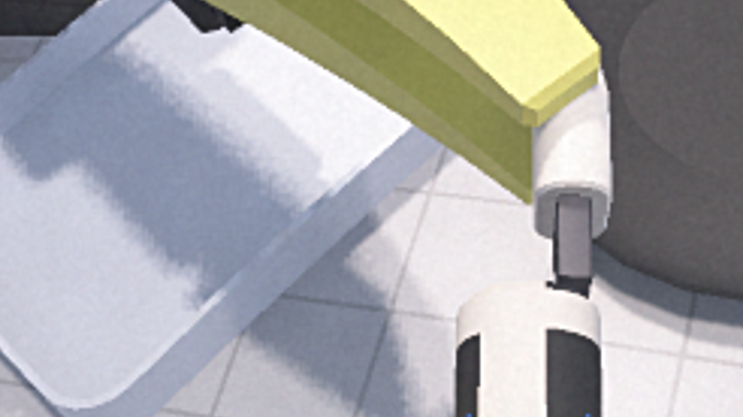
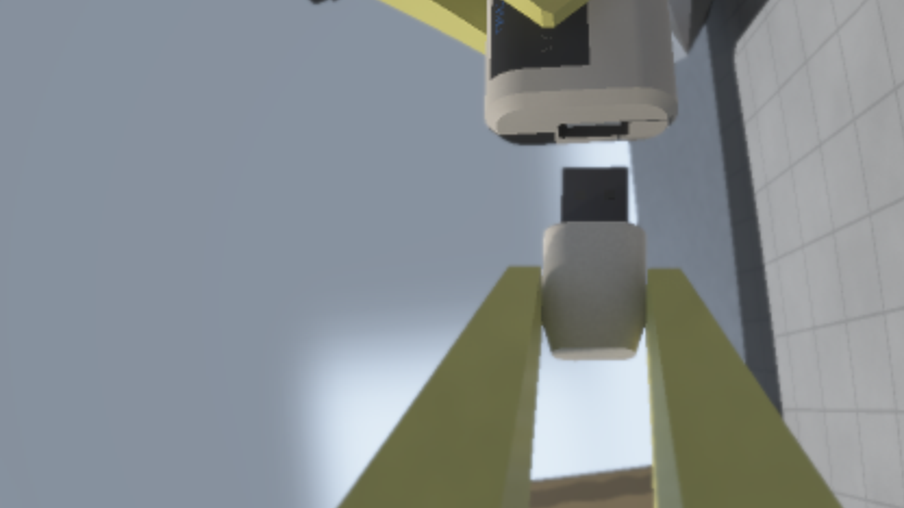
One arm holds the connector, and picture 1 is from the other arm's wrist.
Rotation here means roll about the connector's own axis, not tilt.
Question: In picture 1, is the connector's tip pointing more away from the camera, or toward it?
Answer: toward
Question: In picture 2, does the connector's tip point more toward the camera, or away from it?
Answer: away
